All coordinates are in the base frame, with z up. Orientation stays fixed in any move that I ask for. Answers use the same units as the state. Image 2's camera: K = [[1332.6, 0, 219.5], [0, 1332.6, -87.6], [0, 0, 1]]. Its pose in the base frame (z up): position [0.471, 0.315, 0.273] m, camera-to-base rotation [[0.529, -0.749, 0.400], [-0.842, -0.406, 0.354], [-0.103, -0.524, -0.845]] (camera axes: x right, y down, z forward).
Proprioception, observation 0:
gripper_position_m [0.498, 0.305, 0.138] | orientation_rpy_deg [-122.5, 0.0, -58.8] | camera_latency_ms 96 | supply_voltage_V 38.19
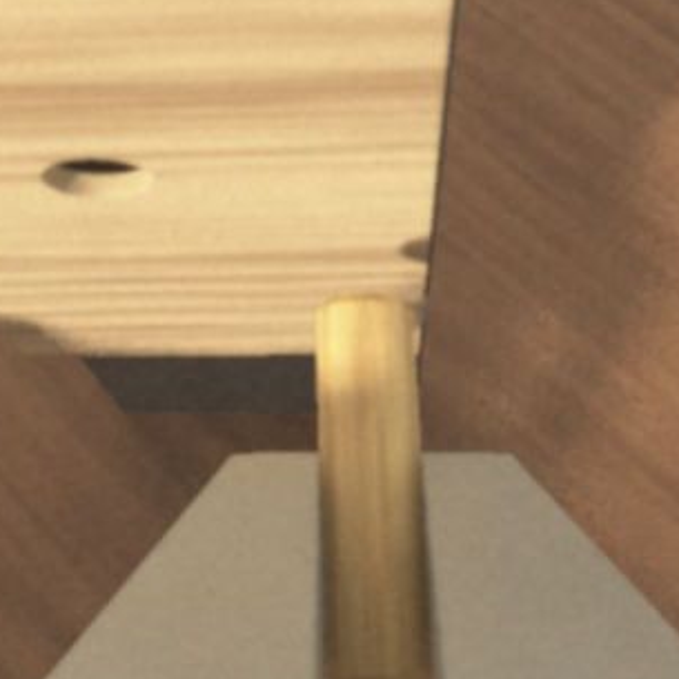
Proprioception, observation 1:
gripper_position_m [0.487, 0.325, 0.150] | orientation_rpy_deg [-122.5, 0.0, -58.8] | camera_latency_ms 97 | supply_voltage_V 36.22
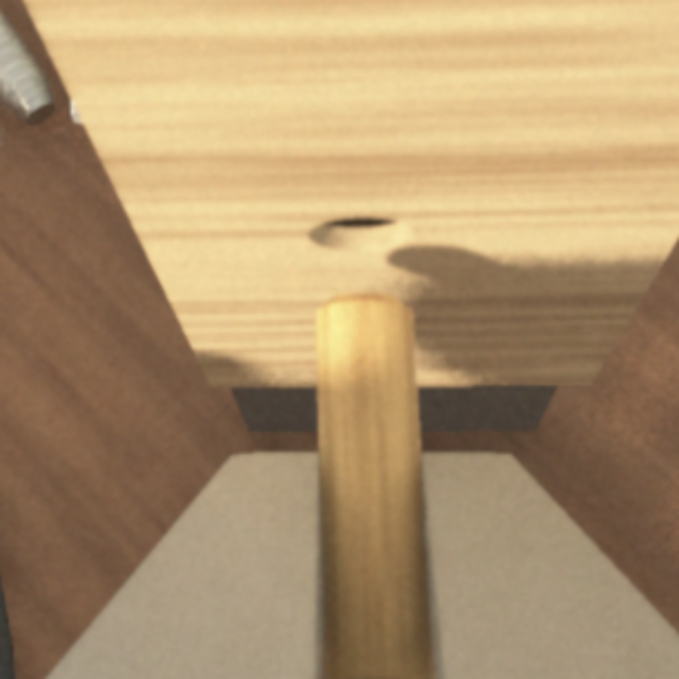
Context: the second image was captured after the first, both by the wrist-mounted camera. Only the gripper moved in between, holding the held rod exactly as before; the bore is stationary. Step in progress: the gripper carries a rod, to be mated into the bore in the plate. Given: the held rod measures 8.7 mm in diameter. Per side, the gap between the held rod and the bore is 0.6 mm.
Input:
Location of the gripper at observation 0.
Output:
[0.498, 0.305, 0.138]
